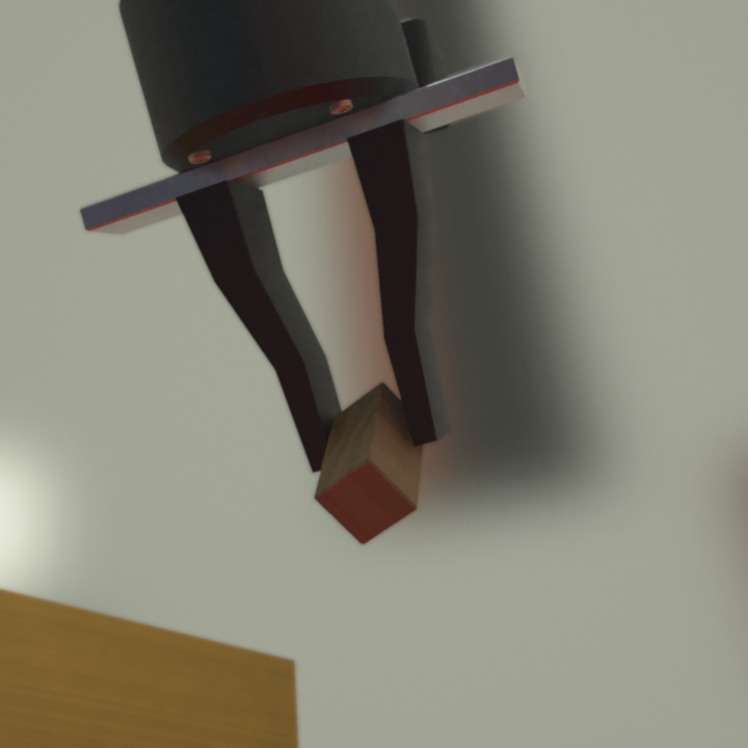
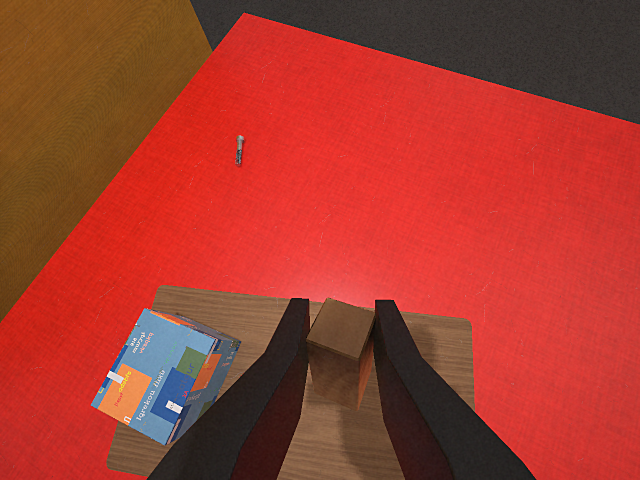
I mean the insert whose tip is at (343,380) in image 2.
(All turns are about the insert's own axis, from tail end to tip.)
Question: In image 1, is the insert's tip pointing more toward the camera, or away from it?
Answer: toward
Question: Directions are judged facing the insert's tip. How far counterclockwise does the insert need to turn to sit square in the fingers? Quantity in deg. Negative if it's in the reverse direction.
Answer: -20.9
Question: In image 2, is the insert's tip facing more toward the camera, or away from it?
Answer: away
